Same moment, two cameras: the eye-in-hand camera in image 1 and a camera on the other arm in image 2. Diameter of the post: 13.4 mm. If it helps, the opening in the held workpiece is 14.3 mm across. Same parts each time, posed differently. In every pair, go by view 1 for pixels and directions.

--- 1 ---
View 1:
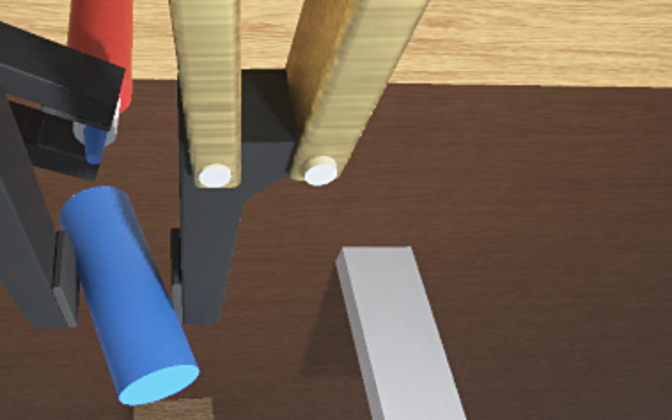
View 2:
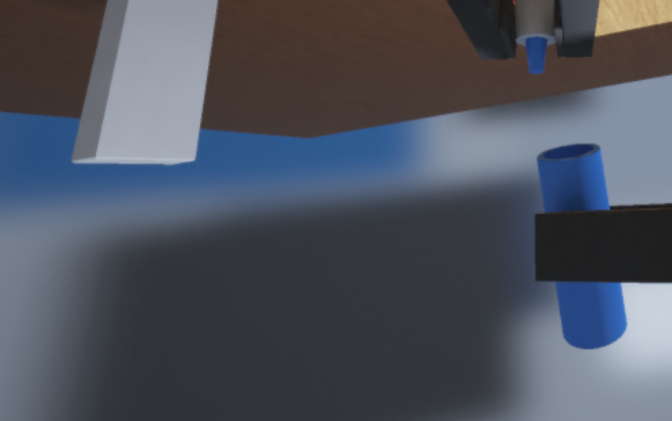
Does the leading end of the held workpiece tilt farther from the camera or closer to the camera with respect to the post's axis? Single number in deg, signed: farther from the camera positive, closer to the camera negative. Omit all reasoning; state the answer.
4

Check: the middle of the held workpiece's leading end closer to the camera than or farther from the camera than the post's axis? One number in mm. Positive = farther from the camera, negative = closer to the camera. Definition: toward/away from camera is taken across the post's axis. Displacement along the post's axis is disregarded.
-8.5

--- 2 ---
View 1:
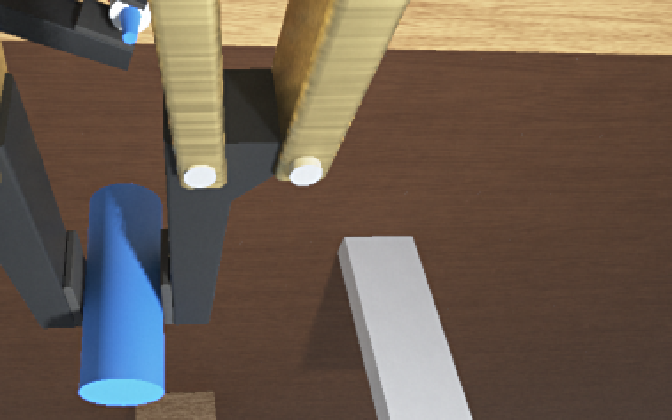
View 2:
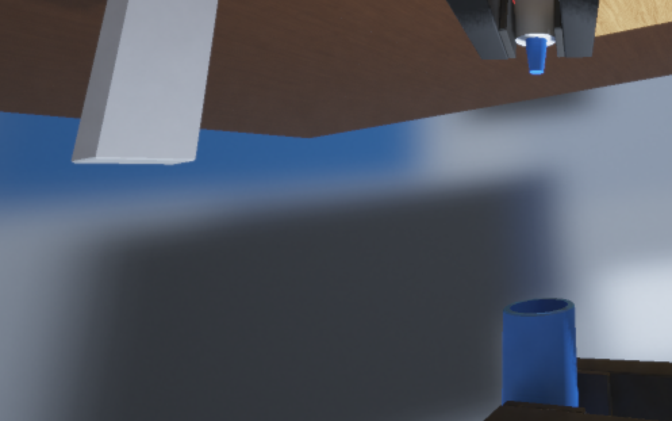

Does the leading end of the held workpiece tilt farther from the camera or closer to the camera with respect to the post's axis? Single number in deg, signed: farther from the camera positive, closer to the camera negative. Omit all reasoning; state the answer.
0

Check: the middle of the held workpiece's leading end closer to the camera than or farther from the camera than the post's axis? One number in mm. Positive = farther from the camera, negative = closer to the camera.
0.0

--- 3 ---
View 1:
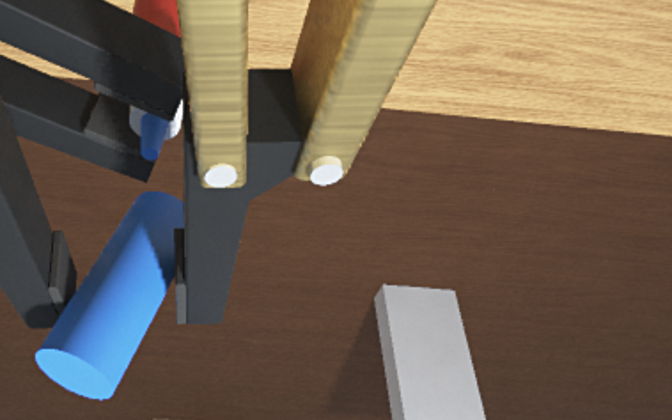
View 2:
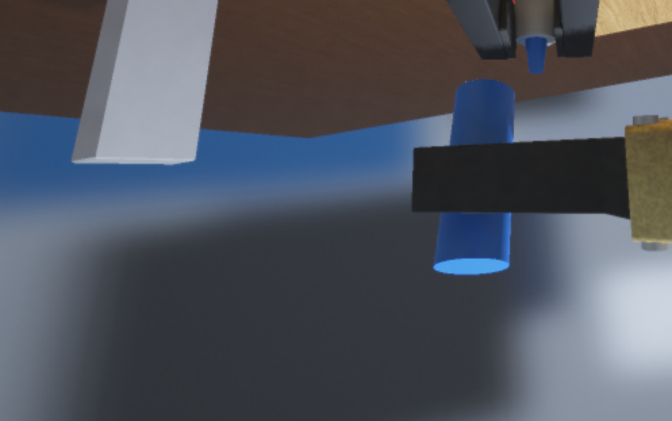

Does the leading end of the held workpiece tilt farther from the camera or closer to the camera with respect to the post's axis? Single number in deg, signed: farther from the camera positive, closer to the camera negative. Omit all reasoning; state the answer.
5

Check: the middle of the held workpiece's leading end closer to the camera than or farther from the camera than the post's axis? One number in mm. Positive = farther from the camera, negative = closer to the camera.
17.9
